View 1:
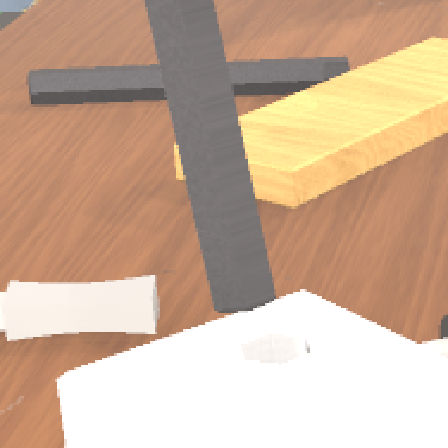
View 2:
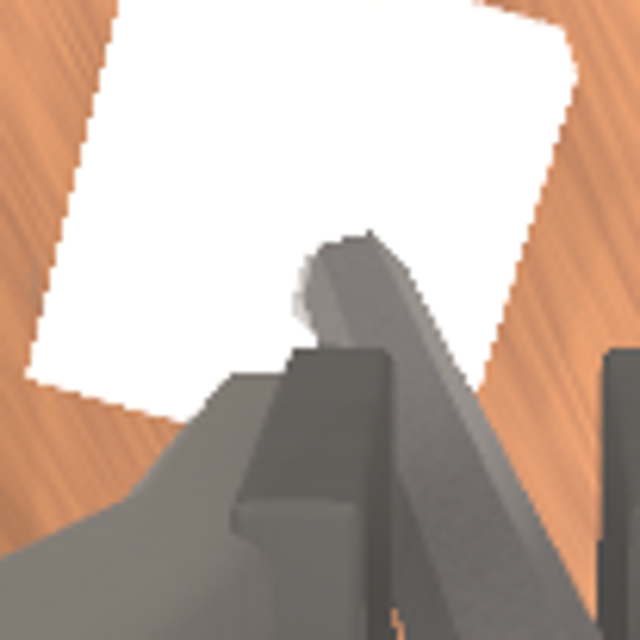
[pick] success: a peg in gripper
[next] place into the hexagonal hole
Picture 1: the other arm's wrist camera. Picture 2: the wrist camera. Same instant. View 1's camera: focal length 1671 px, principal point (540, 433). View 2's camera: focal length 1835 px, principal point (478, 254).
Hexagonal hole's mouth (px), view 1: (275, 347)
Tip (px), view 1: (245, 303)
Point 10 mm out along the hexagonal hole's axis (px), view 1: (270, 274)
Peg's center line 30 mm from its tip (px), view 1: (191, 57)
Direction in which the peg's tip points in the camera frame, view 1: [0.14, 0.91, 0.38]
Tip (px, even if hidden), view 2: (354, 280)
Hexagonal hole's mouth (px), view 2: (343, 297)
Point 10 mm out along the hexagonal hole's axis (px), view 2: (332, 331)
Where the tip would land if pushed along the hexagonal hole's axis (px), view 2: (360, 258)
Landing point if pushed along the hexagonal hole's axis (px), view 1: (249, 355)

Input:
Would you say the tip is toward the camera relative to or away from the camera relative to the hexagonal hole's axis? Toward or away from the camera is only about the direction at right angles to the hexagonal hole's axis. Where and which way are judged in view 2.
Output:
Toward

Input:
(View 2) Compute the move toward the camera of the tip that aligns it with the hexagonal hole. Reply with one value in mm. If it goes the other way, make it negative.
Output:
-3.7

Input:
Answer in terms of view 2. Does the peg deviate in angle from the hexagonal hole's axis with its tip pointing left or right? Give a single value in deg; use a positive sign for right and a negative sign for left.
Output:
-11

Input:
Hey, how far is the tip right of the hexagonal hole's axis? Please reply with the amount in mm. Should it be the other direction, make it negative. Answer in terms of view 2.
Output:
0.5
